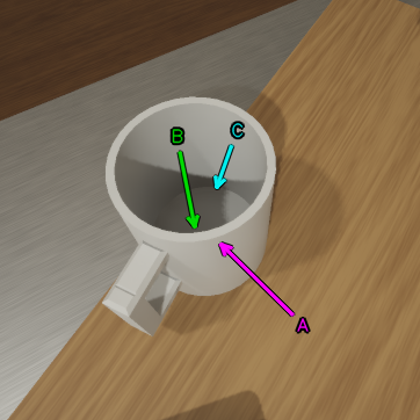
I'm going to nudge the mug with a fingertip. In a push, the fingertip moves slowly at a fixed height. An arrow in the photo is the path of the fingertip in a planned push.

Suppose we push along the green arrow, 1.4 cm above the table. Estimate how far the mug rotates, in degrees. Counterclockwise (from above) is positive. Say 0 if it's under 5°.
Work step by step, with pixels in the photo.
The push goes from (180, 152) to (194, 226).
In the photo, it goes mostly down.
The center of mass is at (195, 221). Projected to the push's height, it's at (199, 237).
The push's line passes through the center of mass.
Pushing down, through the center of mass, slides it with almost no turn.
Answer: 0
